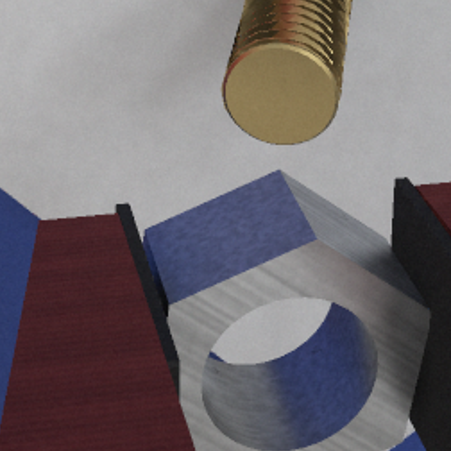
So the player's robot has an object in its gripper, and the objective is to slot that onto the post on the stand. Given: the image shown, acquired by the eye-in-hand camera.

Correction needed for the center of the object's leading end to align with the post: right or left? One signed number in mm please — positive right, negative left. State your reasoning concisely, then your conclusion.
Leading end at (254, 294), post at (279, 97)
Gap along the axis ≈ 31.3 mm
Pushed straight on, it lands at (291, 94)
Its miss has a component of 11.2 px right
Scale that way ≈ 10.23 px/mm
Offset = 11.2 / 10.23 = 1.1 mm
Answer: -1.1

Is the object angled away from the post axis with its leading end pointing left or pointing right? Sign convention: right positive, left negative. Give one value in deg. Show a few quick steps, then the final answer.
Leading end at (254, 294)
10 mm back along its center line: (289, 374)
If it were straight, that would be at (238, 382)
The difference has a component of 48.9 px right
At about 14.26 px/mm, that's 48.9 / 14.26 = 3.4 mm
Its tail end leans asin(3.4 / 10) = 20° that way, so its leading end points left
Answer: -20

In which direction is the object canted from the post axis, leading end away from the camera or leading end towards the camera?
away
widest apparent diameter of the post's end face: 117 px
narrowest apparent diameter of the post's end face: 100 px
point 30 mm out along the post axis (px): (241, 286)
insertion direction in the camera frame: [0.22, -0.39, 0.89]
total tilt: 21°
